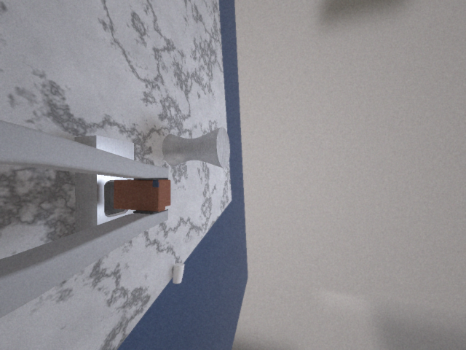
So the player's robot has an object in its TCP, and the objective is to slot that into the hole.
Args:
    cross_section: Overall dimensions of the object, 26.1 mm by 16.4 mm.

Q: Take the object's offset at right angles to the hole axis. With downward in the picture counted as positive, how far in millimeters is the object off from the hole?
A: -4 mm
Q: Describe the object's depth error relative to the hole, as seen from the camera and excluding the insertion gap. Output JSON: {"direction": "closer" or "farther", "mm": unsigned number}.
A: {"direction": "closer", "mm": 11}
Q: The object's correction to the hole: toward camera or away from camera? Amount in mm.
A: Away from camera, 11 mm.
